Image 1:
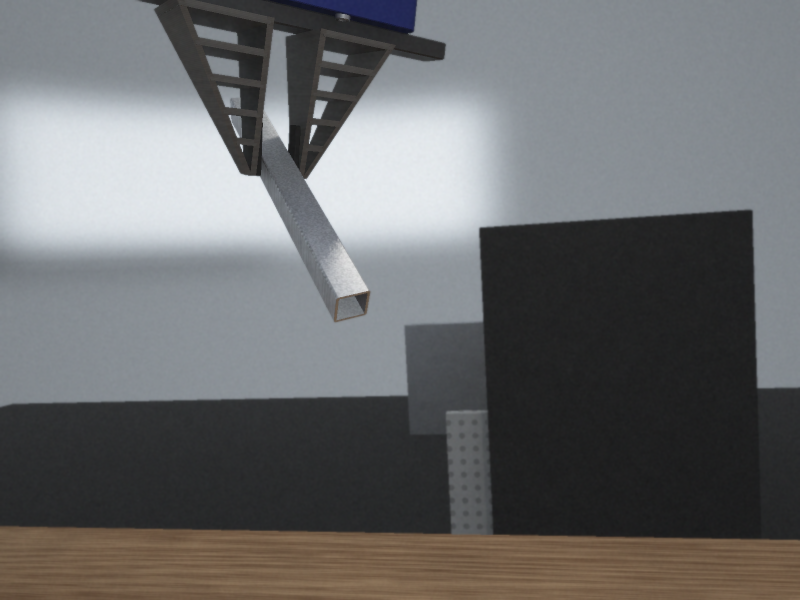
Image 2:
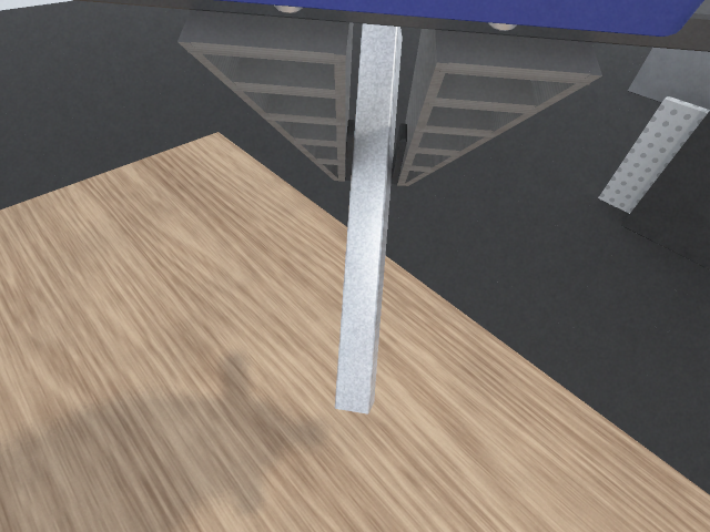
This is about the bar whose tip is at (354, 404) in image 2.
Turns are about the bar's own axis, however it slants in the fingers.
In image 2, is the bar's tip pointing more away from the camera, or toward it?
Away
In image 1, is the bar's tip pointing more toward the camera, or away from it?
Toward
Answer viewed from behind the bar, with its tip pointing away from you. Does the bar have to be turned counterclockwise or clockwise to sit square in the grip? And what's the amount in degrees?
Counterclockwise, 13 deg
